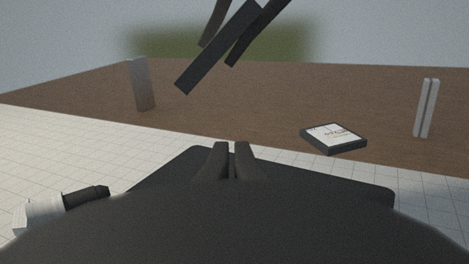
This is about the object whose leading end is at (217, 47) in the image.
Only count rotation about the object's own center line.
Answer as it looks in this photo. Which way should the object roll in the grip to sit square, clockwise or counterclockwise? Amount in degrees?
counterclockwise, 10°
